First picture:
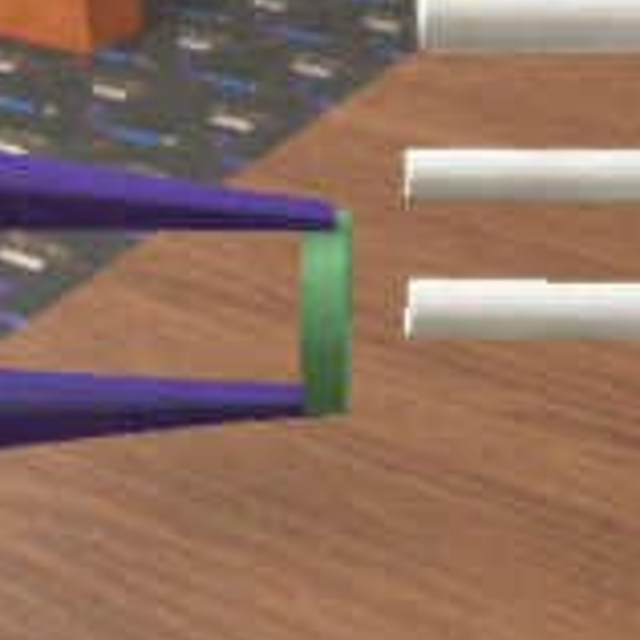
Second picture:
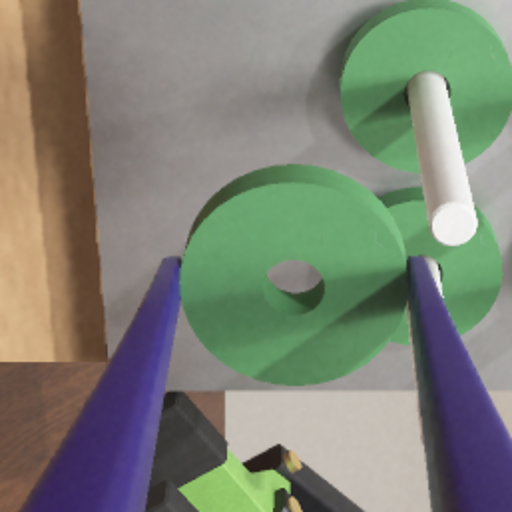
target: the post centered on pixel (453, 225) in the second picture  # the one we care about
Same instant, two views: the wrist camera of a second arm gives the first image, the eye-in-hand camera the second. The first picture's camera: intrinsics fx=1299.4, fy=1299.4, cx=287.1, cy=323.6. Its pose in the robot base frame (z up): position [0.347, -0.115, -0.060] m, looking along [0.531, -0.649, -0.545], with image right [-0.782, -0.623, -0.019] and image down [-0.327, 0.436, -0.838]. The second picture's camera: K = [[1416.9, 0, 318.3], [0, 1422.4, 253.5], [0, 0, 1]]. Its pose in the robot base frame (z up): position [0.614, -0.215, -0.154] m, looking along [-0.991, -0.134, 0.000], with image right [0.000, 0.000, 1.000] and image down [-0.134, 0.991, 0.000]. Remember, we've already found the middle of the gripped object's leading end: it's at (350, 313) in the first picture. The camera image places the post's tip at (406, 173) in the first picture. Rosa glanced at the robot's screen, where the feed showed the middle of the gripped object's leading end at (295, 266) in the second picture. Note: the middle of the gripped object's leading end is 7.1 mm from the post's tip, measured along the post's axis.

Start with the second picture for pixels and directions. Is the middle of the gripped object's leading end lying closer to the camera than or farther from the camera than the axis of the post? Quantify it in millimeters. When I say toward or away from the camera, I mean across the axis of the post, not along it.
0.4 mm farther

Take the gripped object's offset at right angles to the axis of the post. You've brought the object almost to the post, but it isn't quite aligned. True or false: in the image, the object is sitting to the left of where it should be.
True

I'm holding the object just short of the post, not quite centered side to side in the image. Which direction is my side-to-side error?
Leftward.
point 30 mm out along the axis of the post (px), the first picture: (179, 170)
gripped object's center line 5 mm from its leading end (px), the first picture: (314, 312)
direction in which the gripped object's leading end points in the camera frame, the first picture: [1.00, 0.02, -0.08]
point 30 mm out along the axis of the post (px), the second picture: (476, 343)
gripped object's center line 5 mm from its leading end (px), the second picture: (294, 284)
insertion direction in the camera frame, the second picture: [0.00, -0.45, 0.89]
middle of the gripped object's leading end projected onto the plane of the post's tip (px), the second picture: (295, 240)
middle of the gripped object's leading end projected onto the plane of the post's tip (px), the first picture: (402, 314)
